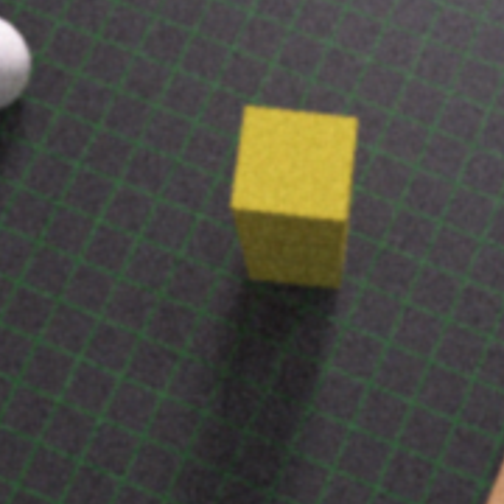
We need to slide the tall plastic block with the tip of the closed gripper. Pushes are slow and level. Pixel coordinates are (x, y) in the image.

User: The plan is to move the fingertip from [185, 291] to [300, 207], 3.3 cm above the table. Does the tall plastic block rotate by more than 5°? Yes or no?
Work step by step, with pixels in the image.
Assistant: In the image, it goes mostly right.
The center of mass is at [297, 206]. Projected to the push's height, it's at [298, 210].
The push's line passes through the center of mass.
Pushing right, through the center of mass, slides it with almost no turn.
Answer: No
